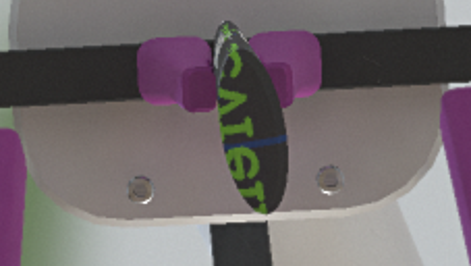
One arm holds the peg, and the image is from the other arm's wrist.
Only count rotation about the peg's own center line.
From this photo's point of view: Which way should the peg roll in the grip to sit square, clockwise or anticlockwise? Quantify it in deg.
6 degrees clockwise
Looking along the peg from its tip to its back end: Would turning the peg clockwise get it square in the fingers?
yes
